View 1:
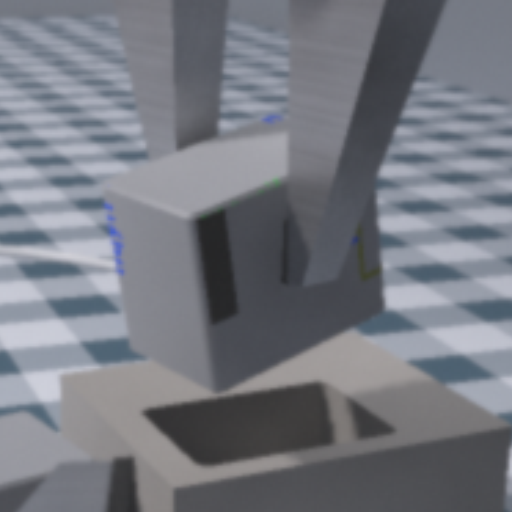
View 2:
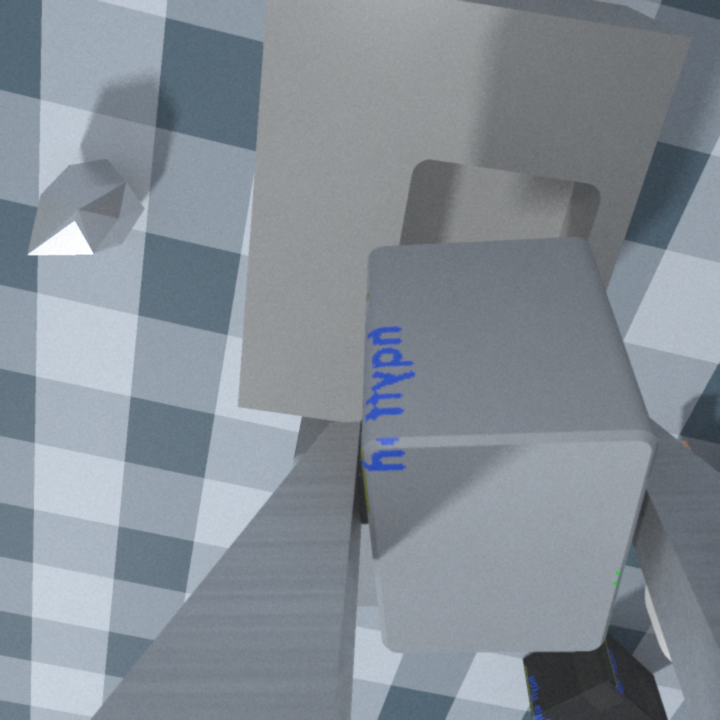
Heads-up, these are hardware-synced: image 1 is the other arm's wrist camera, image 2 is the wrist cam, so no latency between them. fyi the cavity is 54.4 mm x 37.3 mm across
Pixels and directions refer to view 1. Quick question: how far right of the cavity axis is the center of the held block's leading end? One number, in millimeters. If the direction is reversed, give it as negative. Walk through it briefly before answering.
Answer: Leading end at (257, 330), cavity at (266, 420)
Gap along the axis ≈ 23.2 mm
Pushed straight in, it lands at (254, 418)
Its miss has a component of 12.5 px left
Scale that way ≈ 4.04 px/mm
Offset = 12.5 / 4.04 = 3.1 mm
=> -3.1
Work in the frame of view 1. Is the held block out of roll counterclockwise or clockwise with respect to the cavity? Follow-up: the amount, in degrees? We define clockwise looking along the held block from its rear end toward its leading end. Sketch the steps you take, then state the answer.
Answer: Across its leading end, its midline runs from (173, 371) to (336, 292)
Matched to the cavity, that would run from (161, 363) to (349, 299)
So it's rolled about 12° counterclockwise
=> 12 deg counterclockwise
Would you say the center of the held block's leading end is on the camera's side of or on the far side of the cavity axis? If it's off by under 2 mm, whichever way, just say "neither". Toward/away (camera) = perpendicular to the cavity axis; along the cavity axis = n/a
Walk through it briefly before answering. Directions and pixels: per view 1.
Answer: View 1: leading end at (257, 330), cavity at (266, 420)
View 2: leading end at (474, 360), cavity at (479, 297)
Let g be the gap along the axis, d the offset away from view 1's camera, and s the offset to the right in view 1
s ≈ -3.1 mm
In view 1 it looks 21.8 mm out along the axis: 0.92 g + 0.39 d = 21.8
In view 2 it looks 11.3 mm out along the axis: 0.45 g - 0.69 d - 0.56 s = 11.3
Solving: g = 23.2 mm, d = 1.2 mm
=> neither
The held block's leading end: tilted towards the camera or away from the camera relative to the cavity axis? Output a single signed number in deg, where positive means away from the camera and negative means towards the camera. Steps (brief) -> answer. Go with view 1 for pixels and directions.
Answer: If it were straight, the held block would be seen about 71° from end-on
It's seen about 63° from end-on
Its rear end leans 71 - 63 = 8° towards the camera, so its leading end points away from the camera
=> +8
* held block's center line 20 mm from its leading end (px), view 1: (248, 255)
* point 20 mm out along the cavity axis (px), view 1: (270, 345)
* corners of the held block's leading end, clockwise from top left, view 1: (131, 349), (291, 275), (385, 311), (218, 395)
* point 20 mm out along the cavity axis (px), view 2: (488, 343)
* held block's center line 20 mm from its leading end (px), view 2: (484, 440)
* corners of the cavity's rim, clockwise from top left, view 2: (414, 156), (605, 186), (533, 414), (373, 391)
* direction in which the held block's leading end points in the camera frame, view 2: [0.03, -0.67, 0.74]
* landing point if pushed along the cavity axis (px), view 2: (465, 304)
